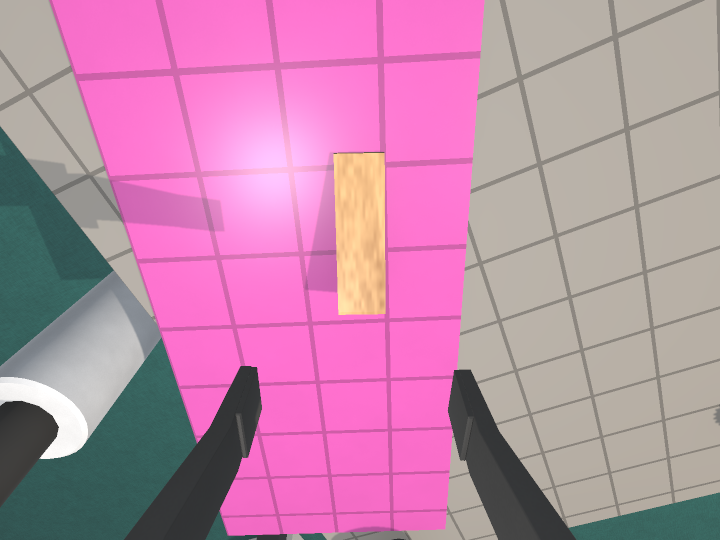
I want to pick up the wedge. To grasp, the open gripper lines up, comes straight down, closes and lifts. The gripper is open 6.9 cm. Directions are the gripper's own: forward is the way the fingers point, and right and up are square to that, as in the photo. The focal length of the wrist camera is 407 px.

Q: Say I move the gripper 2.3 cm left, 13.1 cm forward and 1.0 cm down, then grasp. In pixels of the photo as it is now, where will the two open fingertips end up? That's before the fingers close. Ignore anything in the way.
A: (270, 256) and (374, 258)

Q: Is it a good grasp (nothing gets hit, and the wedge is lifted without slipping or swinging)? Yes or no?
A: No

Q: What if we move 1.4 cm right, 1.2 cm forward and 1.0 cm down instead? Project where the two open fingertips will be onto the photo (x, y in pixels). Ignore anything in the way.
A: (304, 385) and (476, 388)

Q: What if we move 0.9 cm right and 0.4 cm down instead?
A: (285, 397) and (474, 400)
